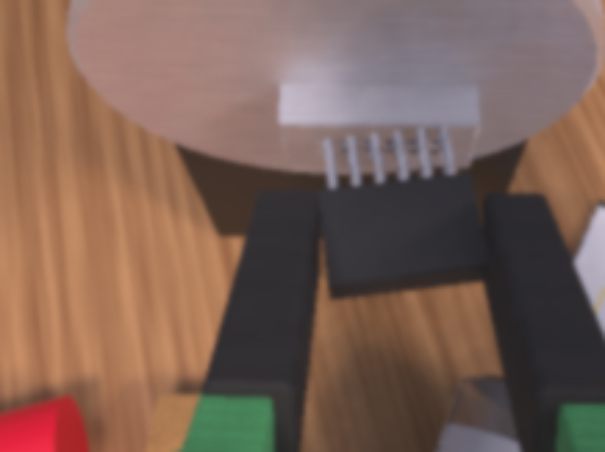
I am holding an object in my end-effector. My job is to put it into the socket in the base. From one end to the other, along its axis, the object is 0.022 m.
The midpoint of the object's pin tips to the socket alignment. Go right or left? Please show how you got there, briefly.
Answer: Leading end at [385, 138], socket at [378, 147]
Gap along the axis ≈ 1.4 mm
Pushed straight in, it lands at [385, 129]
Its miss has a component of 7.4 px right
Scale that way ≈ 6.39 px/mm
Offset = 7.4 / 6.39 = 1.2 mm
So: left
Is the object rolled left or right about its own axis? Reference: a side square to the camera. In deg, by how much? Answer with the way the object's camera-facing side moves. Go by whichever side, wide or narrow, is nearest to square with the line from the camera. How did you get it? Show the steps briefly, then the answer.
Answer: Across its leading end, its midline runs from [328, 145] to [442, 132]
Square to the camera, that would run from [329, 146] to [442, 130]
So it's rolled about 4° right
So: right, 4 degrees
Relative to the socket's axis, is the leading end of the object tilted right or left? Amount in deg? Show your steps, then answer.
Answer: Leading end at [385, 138]
20 mm back along its center line: [405, 270]
If it were straight, that would be at [386, 272]
The difference has a component of 19.4 px right
At about 7.2 px/mm, that's 19.4 / 7.2 = 2.7 mm
Its rear end leans asin(2.7 / 20) = 8° that way, so its leading end points left
So: left, 8 degrees
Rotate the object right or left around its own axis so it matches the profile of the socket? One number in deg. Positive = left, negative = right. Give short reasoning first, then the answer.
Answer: Across its leading end, its midline runs from [328, 145] to [442, 132]
Matched to the socket, that would run from [328, 145] to [442, 132]
So it's rolled about 0°
So: 0
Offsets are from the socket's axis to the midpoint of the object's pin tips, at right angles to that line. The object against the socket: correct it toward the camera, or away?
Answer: away
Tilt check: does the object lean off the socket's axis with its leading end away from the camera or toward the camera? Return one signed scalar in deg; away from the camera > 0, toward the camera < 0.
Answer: 0
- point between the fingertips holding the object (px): [400, 234]
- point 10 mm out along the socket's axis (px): [378, 208]
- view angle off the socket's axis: 67 degrees
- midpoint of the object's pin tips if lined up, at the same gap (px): [378, 155]
